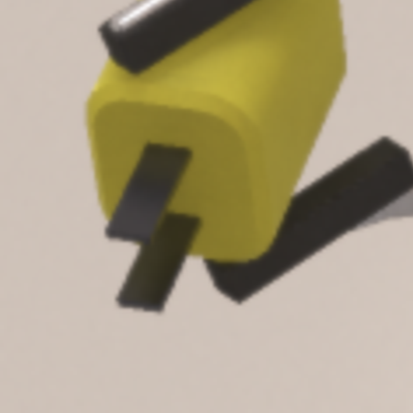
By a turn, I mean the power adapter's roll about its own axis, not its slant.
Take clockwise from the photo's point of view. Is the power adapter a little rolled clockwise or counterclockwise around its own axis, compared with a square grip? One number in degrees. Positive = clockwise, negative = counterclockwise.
16.8
